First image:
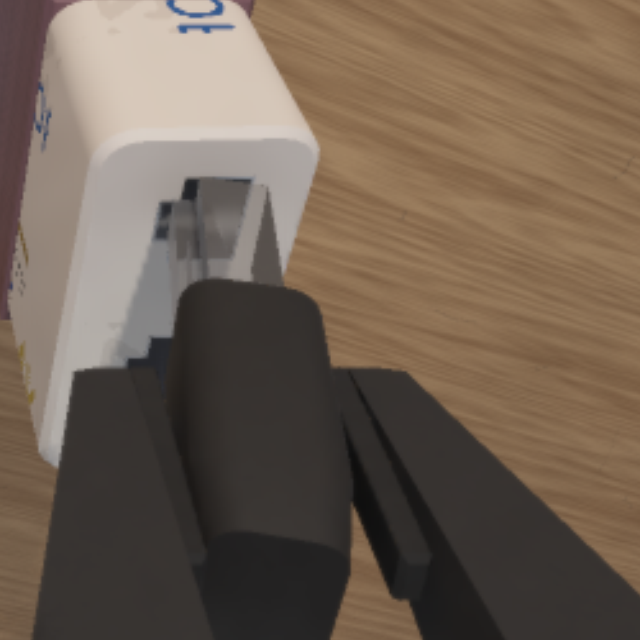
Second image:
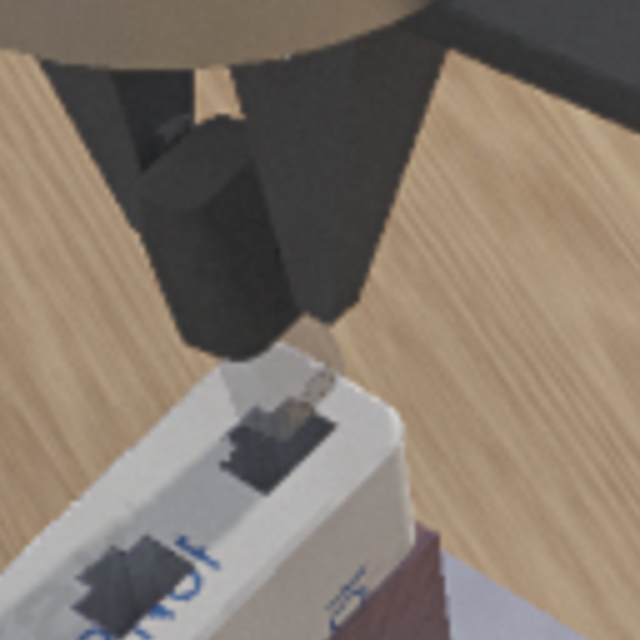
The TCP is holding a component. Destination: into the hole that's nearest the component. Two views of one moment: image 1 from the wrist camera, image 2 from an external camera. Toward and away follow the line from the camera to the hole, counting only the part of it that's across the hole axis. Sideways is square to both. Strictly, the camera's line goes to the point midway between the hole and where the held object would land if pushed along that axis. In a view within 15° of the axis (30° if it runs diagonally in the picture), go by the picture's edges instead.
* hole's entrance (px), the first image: (209, 220)
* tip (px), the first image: (225, 222)
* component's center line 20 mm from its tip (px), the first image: (245, 395)
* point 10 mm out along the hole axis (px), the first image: (242, 299)
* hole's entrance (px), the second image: (277, 445)
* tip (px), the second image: (295, 401)
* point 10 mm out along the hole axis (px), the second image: (269, 393)
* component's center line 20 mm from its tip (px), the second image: (246, 275)
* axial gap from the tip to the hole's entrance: 4 mm
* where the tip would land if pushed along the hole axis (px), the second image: (298, 421)
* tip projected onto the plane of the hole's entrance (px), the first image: (213, 193)
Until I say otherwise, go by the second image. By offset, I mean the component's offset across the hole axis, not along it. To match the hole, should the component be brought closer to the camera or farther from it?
Closer
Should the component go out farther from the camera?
No
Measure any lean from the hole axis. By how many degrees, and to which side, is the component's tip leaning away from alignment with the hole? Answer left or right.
9 degrees, right
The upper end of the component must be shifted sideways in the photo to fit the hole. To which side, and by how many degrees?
Right, 9°
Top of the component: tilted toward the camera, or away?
Away
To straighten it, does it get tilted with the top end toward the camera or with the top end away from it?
Top toward
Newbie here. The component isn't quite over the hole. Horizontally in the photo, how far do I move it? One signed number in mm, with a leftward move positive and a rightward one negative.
+3 mm
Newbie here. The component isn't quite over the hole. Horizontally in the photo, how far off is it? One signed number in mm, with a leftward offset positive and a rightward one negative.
-3 mm
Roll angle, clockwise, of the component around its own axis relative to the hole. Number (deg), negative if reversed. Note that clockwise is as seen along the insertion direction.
-2
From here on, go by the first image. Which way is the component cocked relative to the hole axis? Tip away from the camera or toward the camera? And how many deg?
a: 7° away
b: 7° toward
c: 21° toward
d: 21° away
a
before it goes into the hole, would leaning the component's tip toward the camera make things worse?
no
